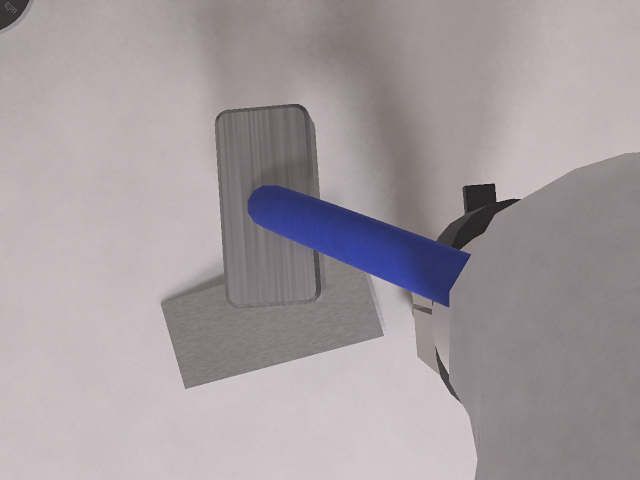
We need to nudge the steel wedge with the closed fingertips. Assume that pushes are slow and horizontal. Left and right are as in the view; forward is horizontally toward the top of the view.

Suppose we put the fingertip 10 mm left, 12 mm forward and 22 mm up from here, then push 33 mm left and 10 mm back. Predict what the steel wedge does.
It slides along with almost no turn.
